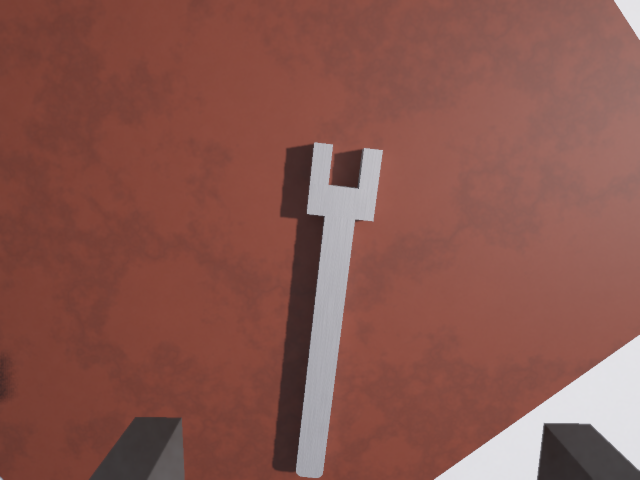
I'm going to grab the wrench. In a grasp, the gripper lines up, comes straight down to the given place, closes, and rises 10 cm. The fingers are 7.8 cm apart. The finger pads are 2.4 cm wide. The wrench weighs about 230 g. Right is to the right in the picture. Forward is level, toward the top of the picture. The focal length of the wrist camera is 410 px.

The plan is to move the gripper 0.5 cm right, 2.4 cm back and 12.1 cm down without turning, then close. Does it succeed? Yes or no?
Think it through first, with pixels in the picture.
Open fingertips: (273, 339) and (422, 341)
Their height above the table: 1.3 cm
Way in: clear.
Between the pads: nothing. They close 0.4 cm short of it.
Answer: No
